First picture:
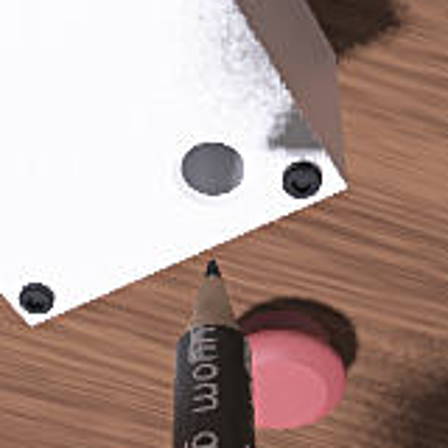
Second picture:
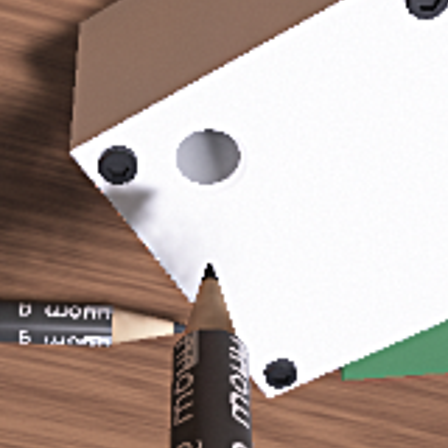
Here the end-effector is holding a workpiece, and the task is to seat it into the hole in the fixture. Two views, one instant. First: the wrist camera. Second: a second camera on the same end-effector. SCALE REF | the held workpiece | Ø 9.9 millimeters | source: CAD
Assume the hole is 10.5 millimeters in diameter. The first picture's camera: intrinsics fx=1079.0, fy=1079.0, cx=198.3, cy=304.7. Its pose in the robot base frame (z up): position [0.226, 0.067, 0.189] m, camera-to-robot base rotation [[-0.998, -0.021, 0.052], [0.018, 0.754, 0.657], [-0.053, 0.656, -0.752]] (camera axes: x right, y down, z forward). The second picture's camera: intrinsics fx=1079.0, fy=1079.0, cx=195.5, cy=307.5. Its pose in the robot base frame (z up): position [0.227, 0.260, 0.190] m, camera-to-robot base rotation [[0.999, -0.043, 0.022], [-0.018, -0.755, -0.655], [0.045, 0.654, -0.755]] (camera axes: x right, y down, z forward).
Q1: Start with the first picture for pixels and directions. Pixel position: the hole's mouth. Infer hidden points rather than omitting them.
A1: (212, 173)
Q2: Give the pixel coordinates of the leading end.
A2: (212, 261)
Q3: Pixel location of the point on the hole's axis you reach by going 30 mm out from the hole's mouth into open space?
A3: (203, 294)
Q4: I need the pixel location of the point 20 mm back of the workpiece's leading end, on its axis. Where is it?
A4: (213, 359)
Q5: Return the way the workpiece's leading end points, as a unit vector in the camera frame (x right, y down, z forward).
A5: [0.00, -0.66, 0.75]
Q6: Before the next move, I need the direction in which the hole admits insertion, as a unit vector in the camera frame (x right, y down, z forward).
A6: [0.05, -0.66, 0.75]
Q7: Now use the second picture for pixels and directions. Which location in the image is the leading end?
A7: (209, 265)
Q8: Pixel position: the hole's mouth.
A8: (208, 161)
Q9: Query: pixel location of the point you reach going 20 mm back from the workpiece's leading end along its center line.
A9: (210, 363)
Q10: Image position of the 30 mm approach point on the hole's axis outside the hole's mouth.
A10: (219, 281)
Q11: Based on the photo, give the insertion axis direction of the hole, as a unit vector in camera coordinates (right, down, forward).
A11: [-0.04, -0.65, 0.76]
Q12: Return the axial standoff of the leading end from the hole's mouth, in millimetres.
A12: 24.6 mm
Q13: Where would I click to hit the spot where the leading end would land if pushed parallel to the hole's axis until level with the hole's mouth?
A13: (201, 169)
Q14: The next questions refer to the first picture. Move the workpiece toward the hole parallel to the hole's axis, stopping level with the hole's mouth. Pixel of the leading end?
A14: (219, 165)
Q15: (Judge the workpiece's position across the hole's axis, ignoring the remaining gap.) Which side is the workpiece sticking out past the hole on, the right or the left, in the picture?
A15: right
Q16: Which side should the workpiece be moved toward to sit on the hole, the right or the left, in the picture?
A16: left
